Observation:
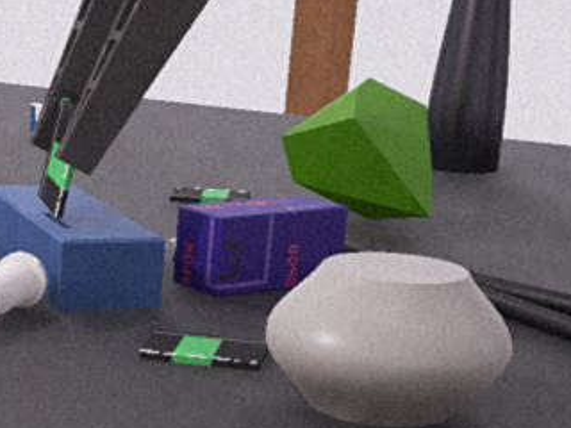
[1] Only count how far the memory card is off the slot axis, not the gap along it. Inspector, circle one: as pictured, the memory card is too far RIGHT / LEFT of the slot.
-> Left
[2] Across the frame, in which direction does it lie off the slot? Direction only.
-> left
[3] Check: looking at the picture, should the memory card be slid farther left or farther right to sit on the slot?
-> Farther right
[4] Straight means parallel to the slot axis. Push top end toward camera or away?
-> away
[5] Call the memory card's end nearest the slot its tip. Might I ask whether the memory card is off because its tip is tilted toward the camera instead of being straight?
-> No
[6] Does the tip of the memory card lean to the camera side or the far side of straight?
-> It leans to the far side, by 3°.
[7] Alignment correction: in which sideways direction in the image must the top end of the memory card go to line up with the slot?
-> Left
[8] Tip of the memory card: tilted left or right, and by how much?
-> Left by 11°
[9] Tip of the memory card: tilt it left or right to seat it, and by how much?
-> Right by 11°
